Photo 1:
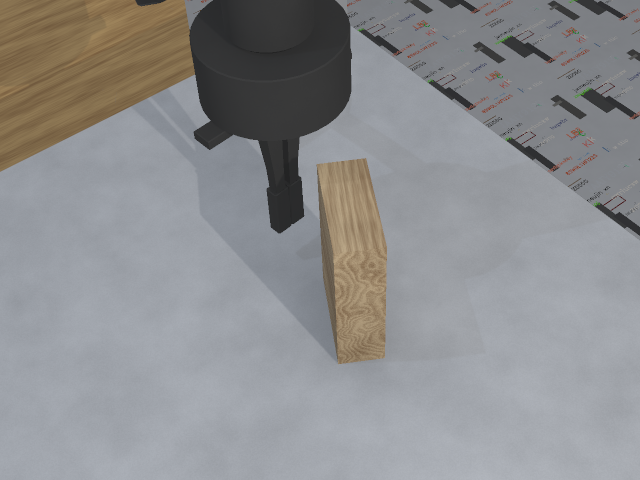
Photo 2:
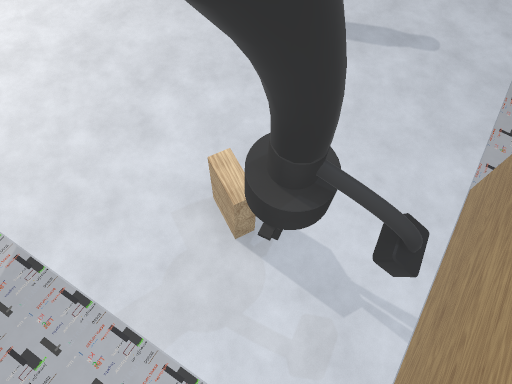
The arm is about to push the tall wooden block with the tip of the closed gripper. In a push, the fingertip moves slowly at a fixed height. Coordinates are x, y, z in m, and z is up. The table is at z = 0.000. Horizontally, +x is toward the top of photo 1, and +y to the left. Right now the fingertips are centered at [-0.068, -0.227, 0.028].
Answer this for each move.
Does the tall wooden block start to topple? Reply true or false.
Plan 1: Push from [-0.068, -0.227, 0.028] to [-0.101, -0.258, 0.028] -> false
